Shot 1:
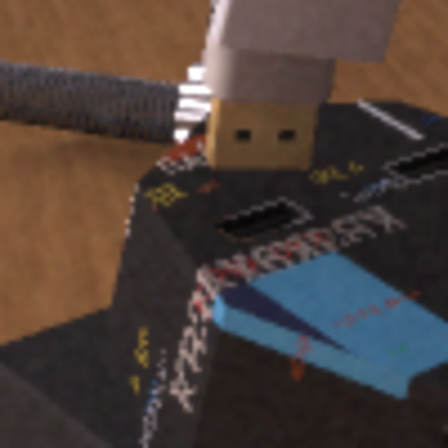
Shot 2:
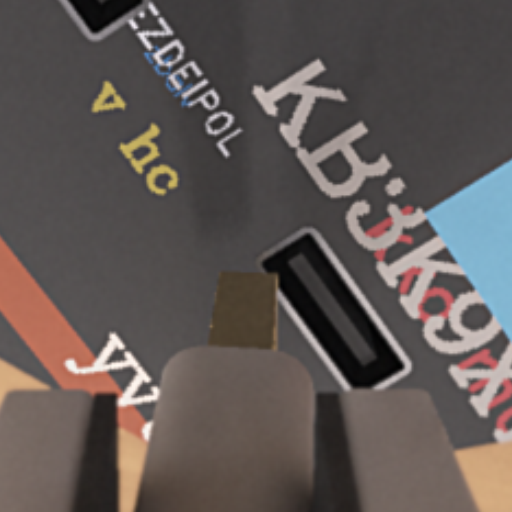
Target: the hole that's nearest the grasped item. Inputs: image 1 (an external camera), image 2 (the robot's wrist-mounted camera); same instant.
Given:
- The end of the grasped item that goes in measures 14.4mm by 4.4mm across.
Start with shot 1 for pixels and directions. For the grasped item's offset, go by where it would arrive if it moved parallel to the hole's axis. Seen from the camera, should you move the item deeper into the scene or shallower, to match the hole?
Shallower

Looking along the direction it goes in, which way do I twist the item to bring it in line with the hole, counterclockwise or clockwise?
Twist it 34° counterclockwise.

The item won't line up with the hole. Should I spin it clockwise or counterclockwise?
Spin it 34° counterclockwise.

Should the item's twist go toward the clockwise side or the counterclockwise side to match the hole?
counterclockwise

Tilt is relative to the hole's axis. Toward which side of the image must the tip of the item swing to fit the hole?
Left

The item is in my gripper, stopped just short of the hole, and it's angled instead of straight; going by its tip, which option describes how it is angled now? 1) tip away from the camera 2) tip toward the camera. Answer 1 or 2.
2

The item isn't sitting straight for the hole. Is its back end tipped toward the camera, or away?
Away

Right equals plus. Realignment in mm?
2.5 mm

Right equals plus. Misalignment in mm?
-2.5 mm

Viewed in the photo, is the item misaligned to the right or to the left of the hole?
Left
